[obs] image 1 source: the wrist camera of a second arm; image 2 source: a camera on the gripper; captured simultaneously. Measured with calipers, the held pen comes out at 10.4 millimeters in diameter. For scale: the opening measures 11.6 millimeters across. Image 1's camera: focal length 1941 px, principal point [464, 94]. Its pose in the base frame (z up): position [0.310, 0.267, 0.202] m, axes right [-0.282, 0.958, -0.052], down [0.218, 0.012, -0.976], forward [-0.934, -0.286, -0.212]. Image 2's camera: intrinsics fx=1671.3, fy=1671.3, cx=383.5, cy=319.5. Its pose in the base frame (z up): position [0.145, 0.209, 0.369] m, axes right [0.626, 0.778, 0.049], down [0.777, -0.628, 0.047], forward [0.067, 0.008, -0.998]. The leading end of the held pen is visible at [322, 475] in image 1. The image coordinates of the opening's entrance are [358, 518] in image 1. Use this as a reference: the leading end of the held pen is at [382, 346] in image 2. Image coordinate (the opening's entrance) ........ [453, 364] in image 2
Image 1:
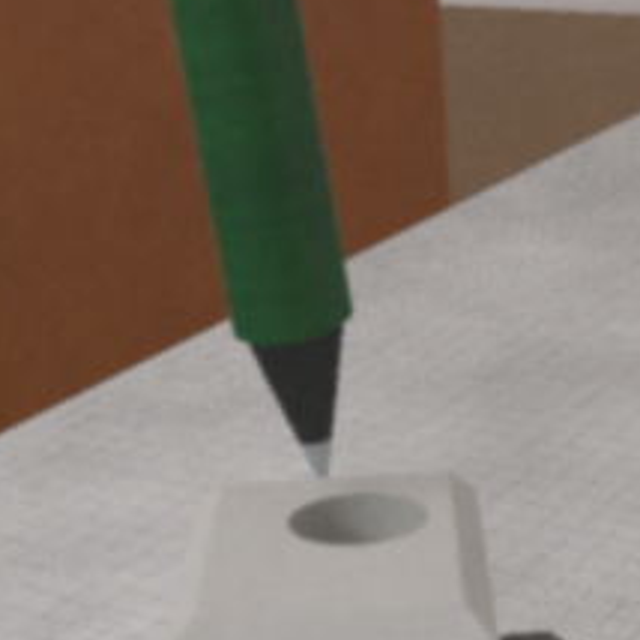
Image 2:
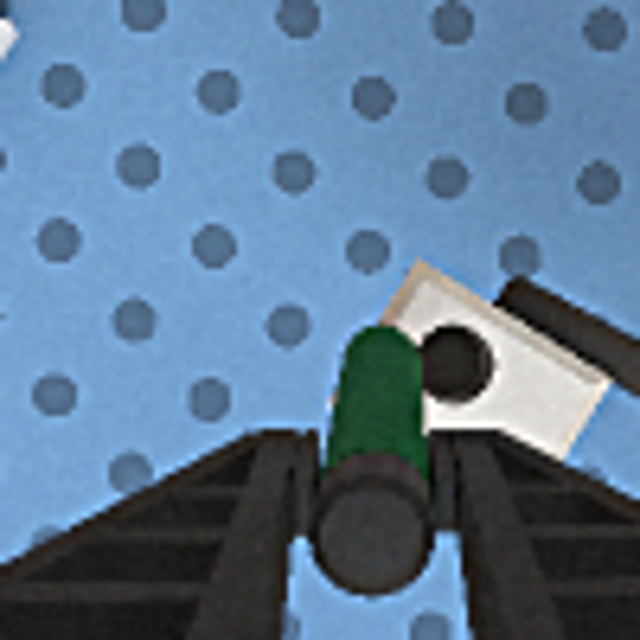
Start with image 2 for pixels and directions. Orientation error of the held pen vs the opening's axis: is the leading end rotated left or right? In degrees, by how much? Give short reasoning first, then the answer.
Leading end at [382, 346]
50 mm back along its center line: [378, 416]
If it were straight, that would be at [385, 355]
The difference has a component of 6.4 px left
At about 8.99 px/mm, that's 6.4 / 8.99 = 0.7 mm
Its tail end leans asin(0.7 / 50) = 1° that way, so its leading end points right
Answer: 1° right
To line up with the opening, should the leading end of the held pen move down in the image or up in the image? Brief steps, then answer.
Leading end at [382, 346], opening at [453, 364]
Gap along the axis ≈ 0.2 mm
Pushed straight in, it lands at [382, 346]
Its miss has a component of 18.0 px up in the image
Scale that way ≈ 7.08 px/mm
Offset = 18.0 / 7.08 = 2.5 mm
Answer: Down
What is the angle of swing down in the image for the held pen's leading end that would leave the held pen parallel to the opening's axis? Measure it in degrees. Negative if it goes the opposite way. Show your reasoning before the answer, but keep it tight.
Leading end at [382, 346]
50 mm back along its center line: [378, 416]
If it were straight, that would be at [385, 355]
The difference has a component of 61.4 px down in the image
At about 8.98 px/mm, that's 61.4 / 8.98 = 6.8 mm
Its tail end leans asin(6.8 / 50) = 8° that way, so its leading end points up in the image
Answer: 8
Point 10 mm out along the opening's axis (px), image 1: [352, 399]
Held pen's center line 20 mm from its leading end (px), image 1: [281, 256]
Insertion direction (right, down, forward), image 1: [0.04, 0.99, 0.15]
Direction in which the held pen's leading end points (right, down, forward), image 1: [0.16, 0.96, 0.22]
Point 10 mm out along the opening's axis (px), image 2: [457, 366]
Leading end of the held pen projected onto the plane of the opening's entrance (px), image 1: [322, 478]
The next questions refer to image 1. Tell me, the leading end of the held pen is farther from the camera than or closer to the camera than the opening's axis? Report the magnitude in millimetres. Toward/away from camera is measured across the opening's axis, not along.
10.0 mm farther
